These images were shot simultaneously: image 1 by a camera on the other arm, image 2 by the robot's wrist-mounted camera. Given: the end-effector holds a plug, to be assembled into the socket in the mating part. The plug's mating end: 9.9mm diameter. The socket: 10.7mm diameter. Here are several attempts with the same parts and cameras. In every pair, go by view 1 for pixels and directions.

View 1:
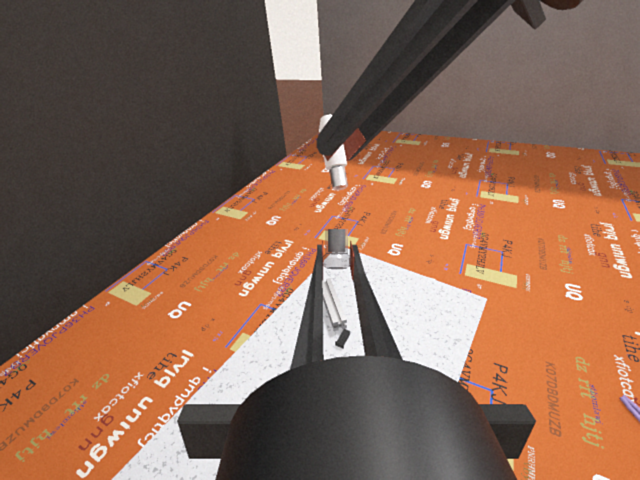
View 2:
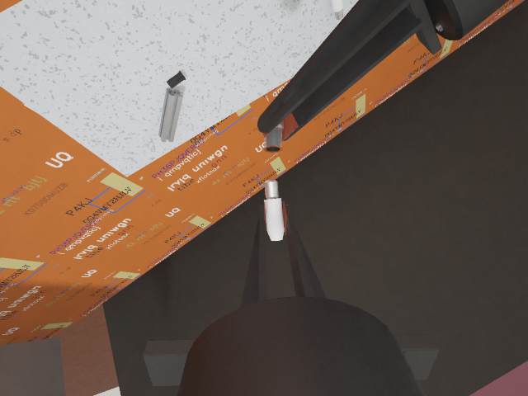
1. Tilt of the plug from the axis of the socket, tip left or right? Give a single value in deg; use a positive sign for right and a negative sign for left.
+10
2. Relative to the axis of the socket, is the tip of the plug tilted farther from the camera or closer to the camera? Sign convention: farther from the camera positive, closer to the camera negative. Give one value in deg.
-2
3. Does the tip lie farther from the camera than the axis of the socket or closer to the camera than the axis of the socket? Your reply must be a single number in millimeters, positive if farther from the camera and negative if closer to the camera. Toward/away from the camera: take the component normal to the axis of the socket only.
+1.4
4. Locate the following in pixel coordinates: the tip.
(340, 189)

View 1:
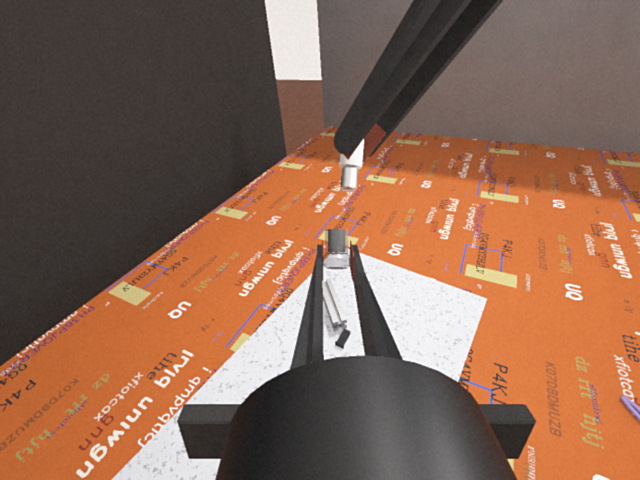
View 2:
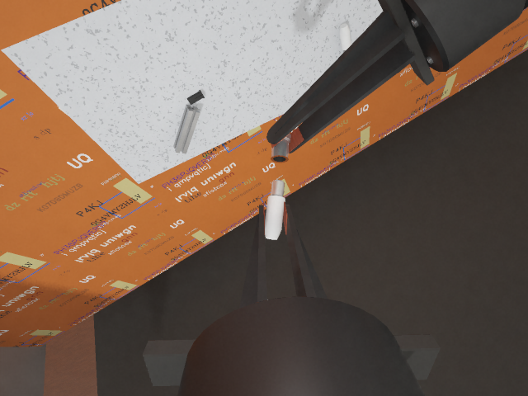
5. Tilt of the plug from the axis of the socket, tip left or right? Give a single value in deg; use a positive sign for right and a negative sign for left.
-5
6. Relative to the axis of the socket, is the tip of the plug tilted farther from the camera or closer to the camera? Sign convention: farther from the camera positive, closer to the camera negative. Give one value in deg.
-1
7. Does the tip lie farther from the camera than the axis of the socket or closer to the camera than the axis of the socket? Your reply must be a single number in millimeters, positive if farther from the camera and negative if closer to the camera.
-5.5
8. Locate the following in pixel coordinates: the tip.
(348, 190)
